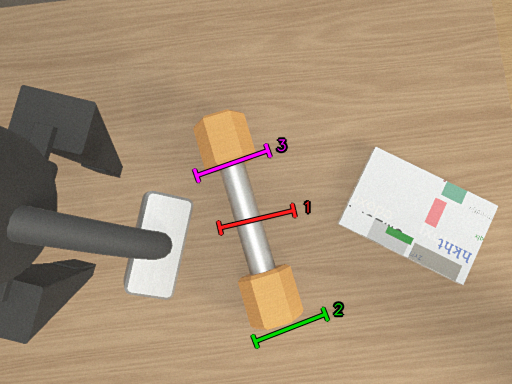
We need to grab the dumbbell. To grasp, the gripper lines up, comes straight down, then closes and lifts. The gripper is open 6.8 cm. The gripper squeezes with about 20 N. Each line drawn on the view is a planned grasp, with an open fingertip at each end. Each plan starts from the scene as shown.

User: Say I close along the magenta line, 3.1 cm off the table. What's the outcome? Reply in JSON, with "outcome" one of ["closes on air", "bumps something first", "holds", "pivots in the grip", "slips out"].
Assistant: {"outcome": "slips out"}

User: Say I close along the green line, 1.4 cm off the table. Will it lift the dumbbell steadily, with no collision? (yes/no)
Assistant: no
